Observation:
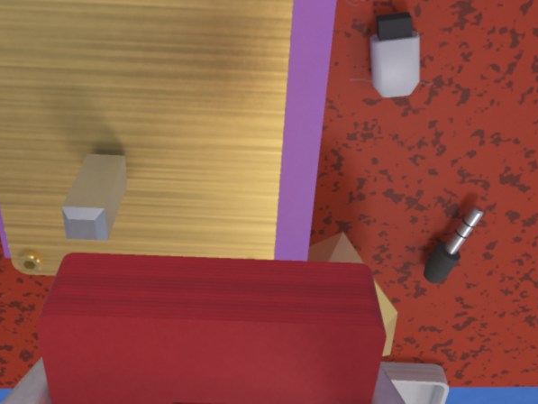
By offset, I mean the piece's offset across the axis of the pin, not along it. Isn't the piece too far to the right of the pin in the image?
Yes
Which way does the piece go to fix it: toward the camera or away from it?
Away from the camera, 8.8 mm.
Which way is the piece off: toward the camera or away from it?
Toward the camera, 8.8 mm.
